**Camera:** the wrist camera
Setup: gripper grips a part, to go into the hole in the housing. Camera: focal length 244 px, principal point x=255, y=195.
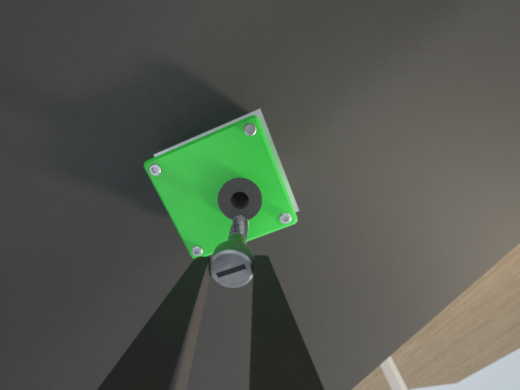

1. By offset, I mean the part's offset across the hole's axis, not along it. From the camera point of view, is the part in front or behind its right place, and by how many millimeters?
Behind, 9.2 mm
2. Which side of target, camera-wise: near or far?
Far.
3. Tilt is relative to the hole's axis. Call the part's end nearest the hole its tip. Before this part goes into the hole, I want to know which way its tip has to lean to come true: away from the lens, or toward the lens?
Away from the lens
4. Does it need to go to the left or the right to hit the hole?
left
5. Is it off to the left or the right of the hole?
right
